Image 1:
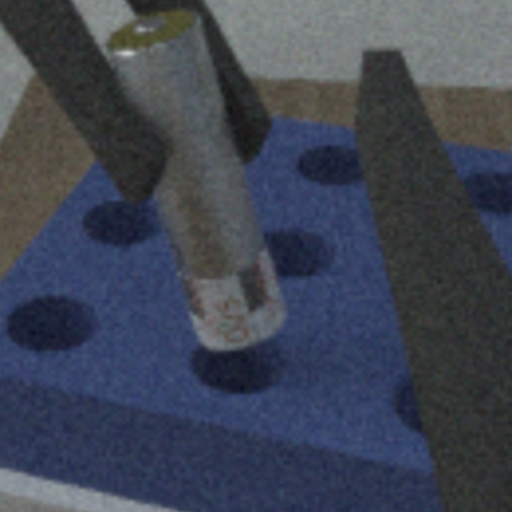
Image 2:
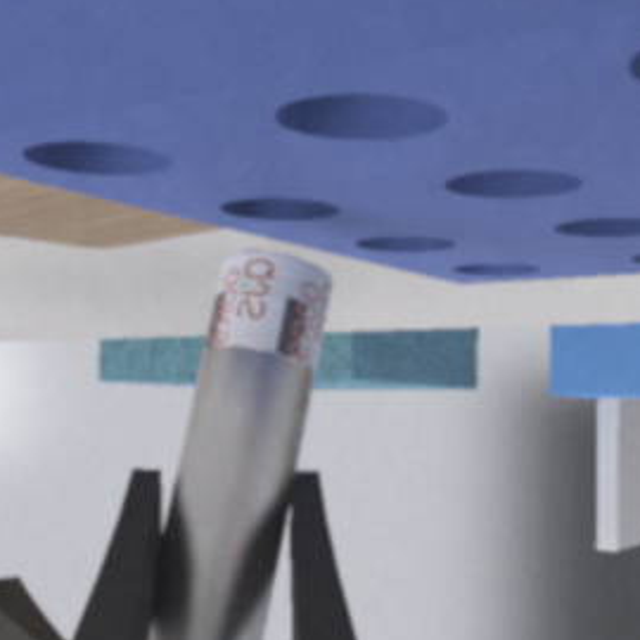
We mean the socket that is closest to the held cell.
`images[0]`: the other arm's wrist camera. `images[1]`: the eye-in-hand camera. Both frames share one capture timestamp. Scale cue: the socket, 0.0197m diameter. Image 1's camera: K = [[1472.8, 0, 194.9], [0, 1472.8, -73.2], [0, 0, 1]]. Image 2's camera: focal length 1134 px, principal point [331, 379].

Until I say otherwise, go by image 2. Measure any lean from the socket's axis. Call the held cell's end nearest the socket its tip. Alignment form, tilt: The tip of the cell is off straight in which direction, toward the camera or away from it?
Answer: The tip is off straight by 12° away from the camera.

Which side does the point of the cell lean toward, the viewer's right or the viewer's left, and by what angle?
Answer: The viewer's right, 10°

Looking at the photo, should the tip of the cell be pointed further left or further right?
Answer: It should be pointed further left.

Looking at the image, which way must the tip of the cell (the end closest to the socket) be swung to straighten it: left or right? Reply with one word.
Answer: left
